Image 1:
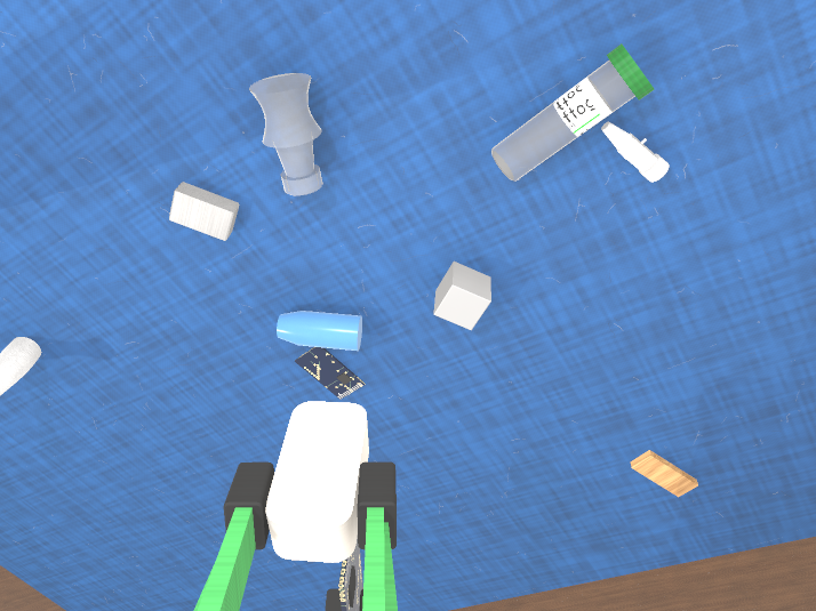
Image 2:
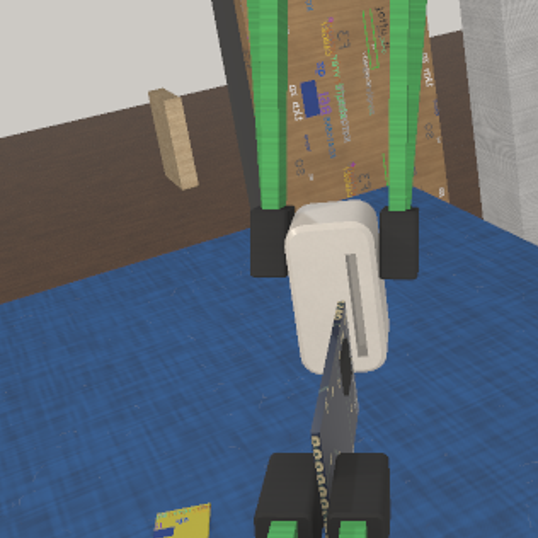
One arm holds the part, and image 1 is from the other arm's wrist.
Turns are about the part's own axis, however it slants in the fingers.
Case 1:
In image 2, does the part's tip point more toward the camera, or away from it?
away
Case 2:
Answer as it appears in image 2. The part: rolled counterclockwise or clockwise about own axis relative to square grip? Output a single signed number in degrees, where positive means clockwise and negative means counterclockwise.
-4
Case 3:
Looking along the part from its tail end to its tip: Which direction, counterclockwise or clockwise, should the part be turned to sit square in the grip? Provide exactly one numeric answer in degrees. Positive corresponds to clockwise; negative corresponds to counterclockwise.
4
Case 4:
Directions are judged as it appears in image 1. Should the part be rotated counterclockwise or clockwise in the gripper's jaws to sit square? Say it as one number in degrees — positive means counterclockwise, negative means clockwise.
4
